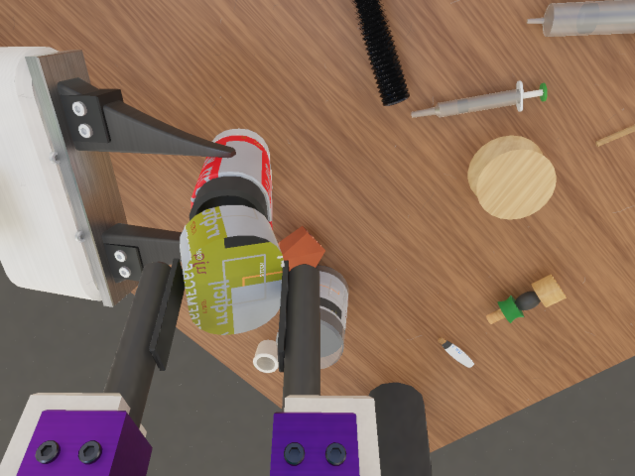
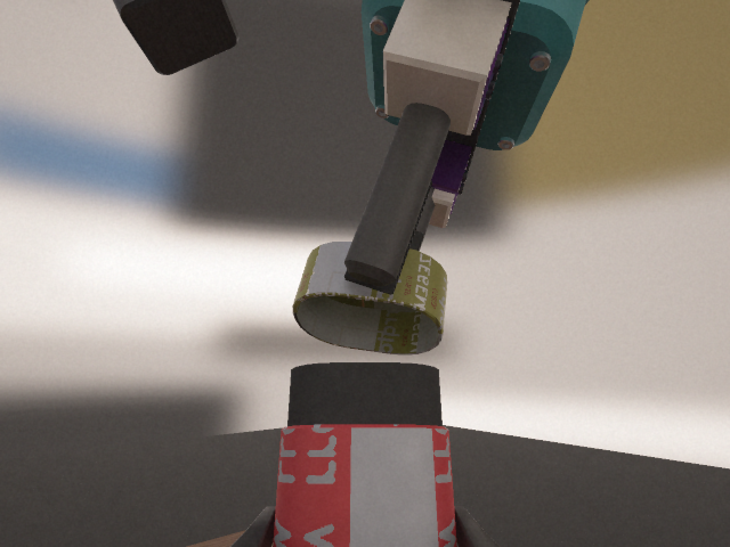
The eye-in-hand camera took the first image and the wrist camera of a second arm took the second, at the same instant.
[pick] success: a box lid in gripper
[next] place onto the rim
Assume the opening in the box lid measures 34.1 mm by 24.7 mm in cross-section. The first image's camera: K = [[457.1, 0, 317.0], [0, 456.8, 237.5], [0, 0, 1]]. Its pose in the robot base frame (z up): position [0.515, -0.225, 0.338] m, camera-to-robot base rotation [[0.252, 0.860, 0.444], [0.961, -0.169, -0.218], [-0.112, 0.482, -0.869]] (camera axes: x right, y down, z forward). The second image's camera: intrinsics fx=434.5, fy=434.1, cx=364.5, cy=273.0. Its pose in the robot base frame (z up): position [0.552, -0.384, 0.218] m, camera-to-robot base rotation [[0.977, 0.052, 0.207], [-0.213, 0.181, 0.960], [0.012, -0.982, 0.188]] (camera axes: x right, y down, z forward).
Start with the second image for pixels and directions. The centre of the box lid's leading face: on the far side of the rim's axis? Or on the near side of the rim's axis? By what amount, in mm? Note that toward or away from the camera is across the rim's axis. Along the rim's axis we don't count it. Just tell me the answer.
0.0 mm

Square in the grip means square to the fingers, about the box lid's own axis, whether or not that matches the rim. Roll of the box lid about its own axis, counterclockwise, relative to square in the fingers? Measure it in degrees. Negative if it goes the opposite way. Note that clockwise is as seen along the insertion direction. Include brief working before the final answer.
Across its leading end, its midline runs from [293, 317] to [442, 337]
Square in the fingers, that would run from [292, 316] to [442, 338]
So it's rolled about 2° clockwise
Answer: -2

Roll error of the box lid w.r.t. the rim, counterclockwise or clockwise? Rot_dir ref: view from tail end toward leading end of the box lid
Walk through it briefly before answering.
Across its leading end, its midline runs from [293, 317] to [442, 337]
Matched to the rim, that would run from [292, 314] to [441, 339]
So it's rolled about 4° clockwise
Answer: Clockwise

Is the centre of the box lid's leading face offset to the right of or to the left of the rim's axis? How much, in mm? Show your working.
Leading end at [366, 327], rim at [365, 373]
Gap along the axis ≈ 10.9 mm
Pushed straight on, it lands at [366, 373]
Its miss has a component of 1.2 px right
Scale that way ≈ 4.36 px/mm
Offset = 1.2 / 4.36 = 0.3 mm
Answer: Right, 0.3 mm

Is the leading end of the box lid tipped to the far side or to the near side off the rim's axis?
Near side

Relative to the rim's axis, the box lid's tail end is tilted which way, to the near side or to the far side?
Far side

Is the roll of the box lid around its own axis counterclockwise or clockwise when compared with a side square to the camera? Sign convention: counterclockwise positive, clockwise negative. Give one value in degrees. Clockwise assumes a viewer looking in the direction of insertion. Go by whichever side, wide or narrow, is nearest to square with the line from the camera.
-8

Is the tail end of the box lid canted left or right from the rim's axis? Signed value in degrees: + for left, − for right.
-10

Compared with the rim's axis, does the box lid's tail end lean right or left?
Right
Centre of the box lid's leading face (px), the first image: [228, 255]
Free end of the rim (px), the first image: [230, 238]
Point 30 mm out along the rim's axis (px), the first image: [222, 291]
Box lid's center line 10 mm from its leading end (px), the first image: [233, 277]
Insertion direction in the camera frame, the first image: [-0.10, -0.46, 0.88]
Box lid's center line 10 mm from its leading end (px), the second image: [373, 292]
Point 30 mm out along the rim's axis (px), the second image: [365, 254]
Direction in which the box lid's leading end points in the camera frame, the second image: [-0.18, 0.81, -0.57]
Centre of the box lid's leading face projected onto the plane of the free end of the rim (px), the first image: [230, 239]

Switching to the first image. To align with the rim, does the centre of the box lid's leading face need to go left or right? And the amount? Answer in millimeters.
Left, 0.1 mm

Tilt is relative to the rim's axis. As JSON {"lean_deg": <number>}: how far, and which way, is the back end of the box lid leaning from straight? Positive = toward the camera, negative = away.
{"lean_deg": -7}

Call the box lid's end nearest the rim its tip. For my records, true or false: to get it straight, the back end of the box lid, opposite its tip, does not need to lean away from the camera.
True
